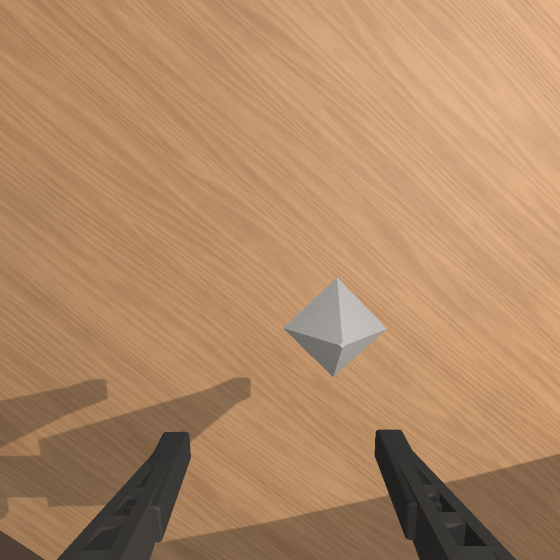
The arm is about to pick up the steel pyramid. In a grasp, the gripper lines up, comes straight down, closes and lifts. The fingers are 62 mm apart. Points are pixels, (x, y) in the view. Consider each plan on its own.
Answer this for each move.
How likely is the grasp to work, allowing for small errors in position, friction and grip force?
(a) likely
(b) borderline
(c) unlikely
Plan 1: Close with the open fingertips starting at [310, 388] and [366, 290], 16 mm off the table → c
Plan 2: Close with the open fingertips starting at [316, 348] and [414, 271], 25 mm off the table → c
